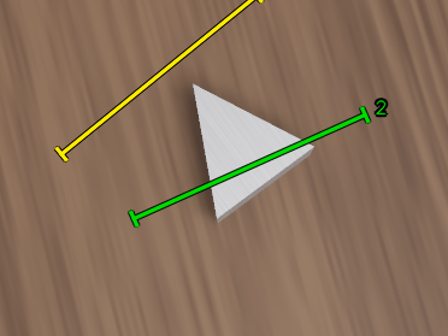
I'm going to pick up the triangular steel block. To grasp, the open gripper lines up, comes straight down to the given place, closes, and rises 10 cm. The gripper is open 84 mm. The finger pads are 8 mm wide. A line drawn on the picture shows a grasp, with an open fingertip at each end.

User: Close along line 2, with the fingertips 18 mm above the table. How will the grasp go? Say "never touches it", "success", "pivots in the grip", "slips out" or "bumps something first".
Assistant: success
